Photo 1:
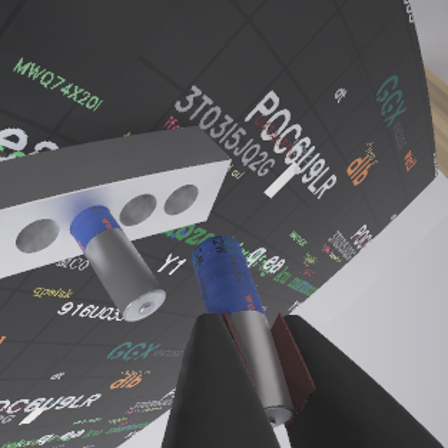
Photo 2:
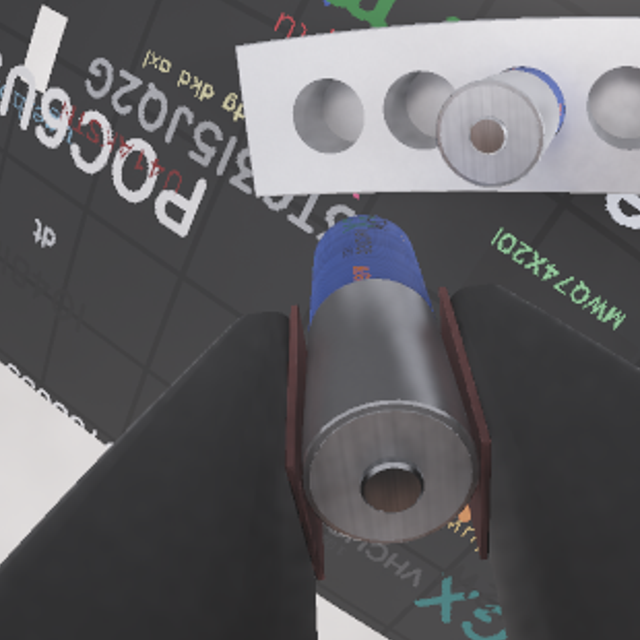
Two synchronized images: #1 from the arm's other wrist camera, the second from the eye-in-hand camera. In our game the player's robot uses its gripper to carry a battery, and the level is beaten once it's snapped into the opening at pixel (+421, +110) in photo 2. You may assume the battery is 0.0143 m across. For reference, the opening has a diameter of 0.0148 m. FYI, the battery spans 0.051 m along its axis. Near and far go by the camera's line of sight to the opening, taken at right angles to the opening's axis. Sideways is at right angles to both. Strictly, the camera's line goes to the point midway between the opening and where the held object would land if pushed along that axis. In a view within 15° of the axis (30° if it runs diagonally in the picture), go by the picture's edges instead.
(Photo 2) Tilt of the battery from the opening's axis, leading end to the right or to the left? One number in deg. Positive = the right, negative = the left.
-21.9
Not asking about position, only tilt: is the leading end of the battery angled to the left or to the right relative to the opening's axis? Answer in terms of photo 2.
left
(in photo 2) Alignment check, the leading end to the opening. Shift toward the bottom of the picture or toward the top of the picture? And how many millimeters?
17 mm up
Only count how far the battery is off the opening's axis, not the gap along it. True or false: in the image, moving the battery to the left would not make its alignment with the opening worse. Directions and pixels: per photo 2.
True
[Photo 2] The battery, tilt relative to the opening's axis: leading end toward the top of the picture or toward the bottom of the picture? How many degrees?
0.6° up
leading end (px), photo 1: (215, 252)
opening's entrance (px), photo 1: (138, 210)
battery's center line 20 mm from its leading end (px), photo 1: (234, 311)
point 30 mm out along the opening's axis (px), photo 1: (186, 276)
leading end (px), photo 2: (364, 262)
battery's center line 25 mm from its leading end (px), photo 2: (373, 340)
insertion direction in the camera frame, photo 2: [0.31, -0.44, 0.84]
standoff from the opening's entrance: 36 mm
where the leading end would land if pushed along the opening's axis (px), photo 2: (428, 203)
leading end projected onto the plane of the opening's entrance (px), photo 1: (149, 170)
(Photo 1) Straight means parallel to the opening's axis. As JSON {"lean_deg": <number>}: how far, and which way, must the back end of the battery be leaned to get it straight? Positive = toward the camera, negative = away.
{"lean_deg": -16.2}
